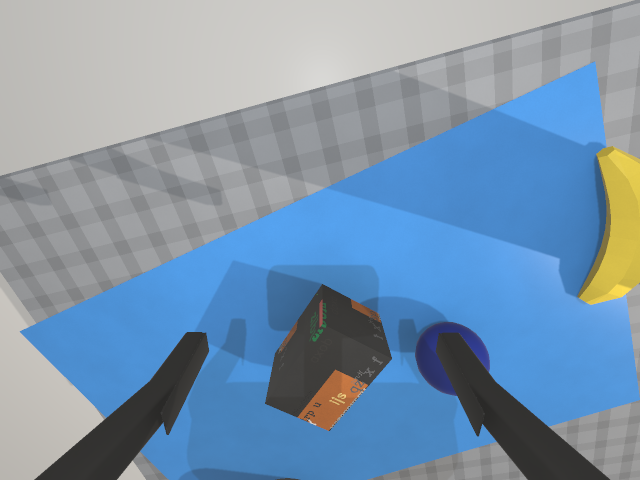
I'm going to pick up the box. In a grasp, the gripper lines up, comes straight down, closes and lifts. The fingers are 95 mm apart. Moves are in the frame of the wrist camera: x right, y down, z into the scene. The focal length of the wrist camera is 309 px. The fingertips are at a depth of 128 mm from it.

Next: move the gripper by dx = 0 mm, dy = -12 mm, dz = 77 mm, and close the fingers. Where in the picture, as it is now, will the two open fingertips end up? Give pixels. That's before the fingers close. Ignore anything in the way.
[250, 285] and [393, 285]

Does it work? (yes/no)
no

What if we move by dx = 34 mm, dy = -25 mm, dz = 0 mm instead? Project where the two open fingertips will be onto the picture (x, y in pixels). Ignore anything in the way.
[290, 281] and [519, 282]

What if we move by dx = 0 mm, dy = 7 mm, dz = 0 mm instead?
[207, 357] and [437, 358]

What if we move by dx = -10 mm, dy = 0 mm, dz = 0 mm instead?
[185, 341] and [413, 341]
